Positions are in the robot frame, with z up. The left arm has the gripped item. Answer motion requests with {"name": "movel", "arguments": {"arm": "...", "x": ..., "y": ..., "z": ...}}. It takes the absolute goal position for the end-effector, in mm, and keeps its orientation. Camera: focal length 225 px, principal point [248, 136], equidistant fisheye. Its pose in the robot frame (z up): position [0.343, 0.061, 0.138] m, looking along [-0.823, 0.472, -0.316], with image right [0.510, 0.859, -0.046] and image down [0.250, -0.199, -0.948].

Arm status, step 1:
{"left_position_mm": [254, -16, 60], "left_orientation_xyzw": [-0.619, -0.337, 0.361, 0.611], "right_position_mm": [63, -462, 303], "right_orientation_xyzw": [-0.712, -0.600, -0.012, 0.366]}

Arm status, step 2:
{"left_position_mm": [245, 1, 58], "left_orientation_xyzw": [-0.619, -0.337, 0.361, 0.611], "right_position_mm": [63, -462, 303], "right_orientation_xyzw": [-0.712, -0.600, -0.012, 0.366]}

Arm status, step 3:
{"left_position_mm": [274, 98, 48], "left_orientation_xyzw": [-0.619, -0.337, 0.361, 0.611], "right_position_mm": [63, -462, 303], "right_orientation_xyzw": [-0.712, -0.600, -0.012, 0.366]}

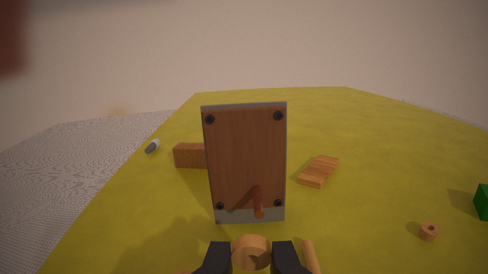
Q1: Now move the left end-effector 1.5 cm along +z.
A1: {"name": "movel", "arguments": {"arm": "left", "x": 274, "y": 98, "z": 63}}

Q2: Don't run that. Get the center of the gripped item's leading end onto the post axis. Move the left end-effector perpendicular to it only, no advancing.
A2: {"name": "movel", "arguments": {"arm": "left", "x": 277, "y": 103, "z": 42}}
